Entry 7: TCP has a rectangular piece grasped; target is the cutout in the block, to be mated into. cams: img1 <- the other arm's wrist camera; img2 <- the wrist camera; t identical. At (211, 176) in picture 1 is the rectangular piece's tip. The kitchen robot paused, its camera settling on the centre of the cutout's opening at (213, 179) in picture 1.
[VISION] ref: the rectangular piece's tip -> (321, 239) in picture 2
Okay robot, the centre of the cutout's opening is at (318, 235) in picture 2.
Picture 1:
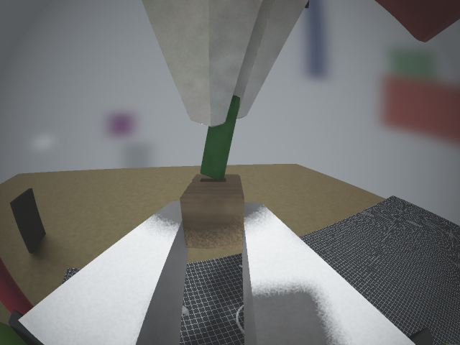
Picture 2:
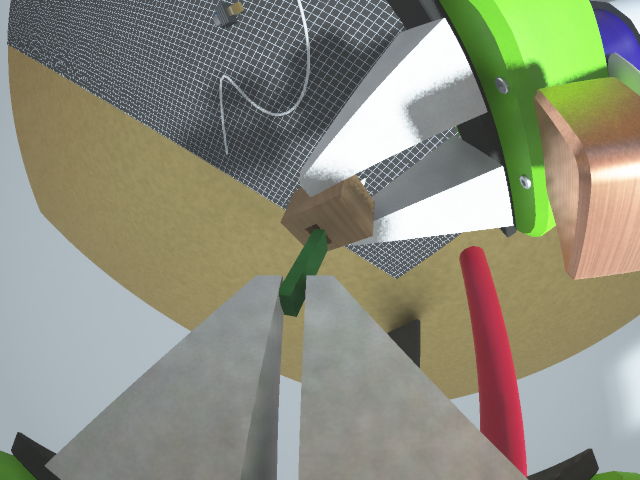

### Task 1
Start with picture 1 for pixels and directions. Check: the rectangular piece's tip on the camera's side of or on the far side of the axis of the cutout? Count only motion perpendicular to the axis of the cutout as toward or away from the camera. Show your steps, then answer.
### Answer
Picture 1: tip at (211, 176), cutout at (213, 179)
Picture 2: tip at (321, 239), cutout at (318, 235)
Let g be the gap along the axis, d the offset away from picture 1's camera, and s the offset to the right in picture 1
s ≈ -0.5 mm
In picture 1 it looks 1.4 mm out along the axis: 0.96 g + 0.29 d = 1.4
In picture 2 it looks 1.1 mm across the axis (right is positive): -0.6 d - 0.8 s = 1.1
Solving: g = 1.8 mm, d = -1.2 mm
Answer: camera's side
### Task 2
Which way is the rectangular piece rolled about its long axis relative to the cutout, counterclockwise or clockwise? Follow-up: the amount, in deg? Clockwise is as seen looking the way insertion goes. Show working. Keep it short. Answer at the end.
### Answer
Across its tip, its midline runs from (202, 172) to (221, 179)
Matched to the cutout, that would run from (200, 173) to (222, 178)
So it's rolled about 26° clockwise
Answer: clockwise, 26 deg
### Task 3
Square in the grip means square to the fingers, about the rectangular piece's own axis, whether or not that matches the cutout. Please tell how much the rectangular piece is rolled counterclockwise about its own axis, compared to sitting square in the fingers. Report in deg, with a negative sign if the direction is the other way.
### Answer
+8
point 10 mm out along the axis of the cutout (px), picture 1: (212, 153)
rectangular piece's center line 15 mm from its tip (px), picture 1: (219, 136)
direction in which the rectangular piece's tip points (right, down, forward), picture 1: [-0.20, 0.95, 0.25]
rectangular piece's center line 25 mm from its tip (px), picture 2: (293, 292)
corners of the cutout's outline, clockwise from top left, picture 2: (305, 229), (316, 224), (332, 242), (321, 246)
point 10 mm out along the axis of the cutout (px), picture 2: (312, 258)
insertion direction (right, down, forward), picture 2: [0.19, -0.72, 0.67]
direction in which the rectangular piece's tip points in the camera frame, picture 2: [0.30, -0.57, 0.76]
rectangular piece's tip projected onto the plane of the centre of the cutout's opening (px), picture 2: (322, 235)
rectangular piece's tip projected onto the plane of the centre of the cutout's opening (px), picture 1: (211, 180)
